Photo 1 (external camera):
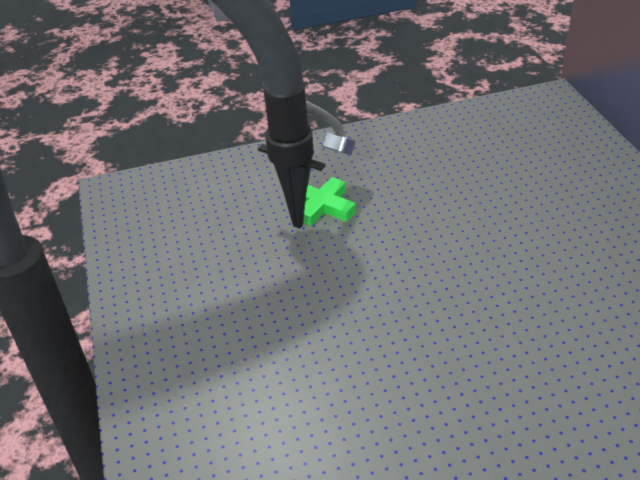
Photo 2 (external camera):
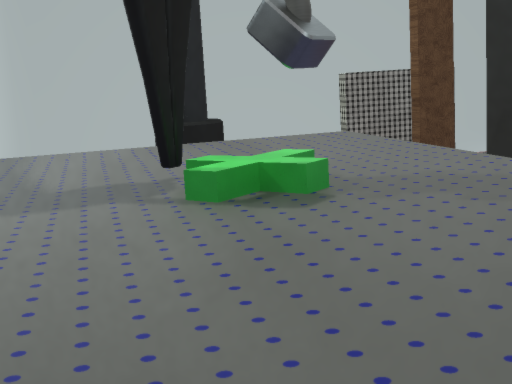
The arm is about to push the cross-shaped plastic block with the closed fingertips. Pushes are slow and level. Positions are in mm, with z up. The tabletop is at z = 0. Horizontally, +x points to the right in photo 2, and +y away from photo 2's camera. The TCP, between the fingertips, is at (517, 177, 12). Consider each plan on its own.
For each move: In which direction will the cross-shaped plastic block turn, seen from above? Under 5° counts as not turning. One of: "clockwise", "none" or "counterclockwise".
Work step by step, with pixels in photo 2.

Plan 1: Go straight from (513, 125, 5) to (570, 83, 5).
Center of mass: (254, 173)
Path: (156, 188) to (245, 194)
Looking along the push, its line passes 49 mm right of the center of mass.
Pushing on the right turns it counterclockwise.
Answer: counterclockwise

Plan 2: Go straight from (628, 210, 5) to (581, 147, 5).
Center of mass: (254, 173)
Path: (324, 162) to (263, 178)
The line of the push goes through the center of mass.
That leaves almost no lever to turn it.
Answer: none

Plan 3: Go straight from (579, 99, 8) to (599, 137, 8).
Center of mass: (254, 173)
Path: (260, 184) to (290, 173)
Looking along the push, its line passes 22 mm right of the center of mass.
Pushing on the right turns it counterclockwise.
Answer: counterclockwise
